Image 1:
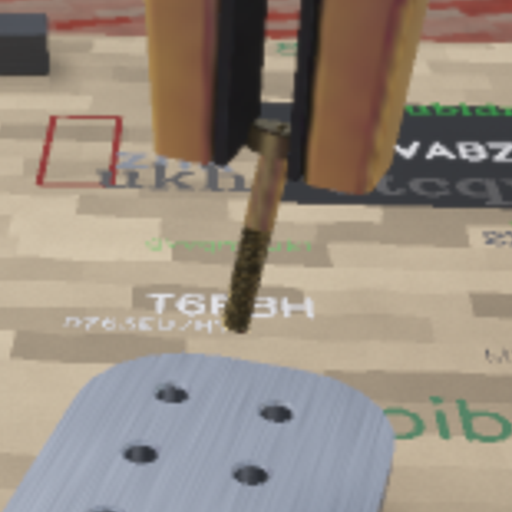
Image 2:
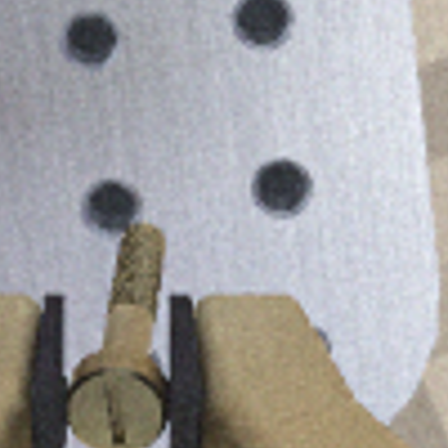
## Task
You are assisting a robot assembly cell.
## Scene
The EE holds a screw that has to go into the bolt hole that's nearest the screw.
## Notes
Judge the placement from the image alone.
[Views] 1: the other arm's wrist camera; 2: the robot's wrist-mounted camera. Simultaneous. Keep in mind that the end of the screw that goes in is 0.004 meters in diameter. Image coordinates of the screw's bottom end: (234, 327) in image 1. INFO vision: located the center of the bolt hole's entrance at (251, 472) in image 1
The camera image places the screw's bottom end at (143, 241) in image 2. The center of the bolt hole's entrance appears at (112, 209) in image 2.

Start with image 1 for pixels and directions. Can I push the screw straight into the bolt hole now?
Not yet. Swing the screw's tail end 9 deg left and 11 deg closer to the camera, pivoting on its tip. Shift the screw 4 mm right and 2 mm farther from the camera. Then guide it straight in.
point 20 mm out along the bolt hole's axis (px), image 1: (260, 350)
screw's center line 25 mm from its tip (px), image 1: (279, 135)
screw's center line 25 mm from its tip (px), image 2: (116, 406)
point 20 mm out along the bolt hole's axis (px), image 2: (111, 266)
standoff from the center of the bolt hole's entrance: 25 mm
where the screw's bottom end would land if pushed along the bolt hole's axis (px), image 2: (140, 173)
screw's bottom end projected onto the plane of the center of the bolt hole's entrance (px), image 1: (225, 480)
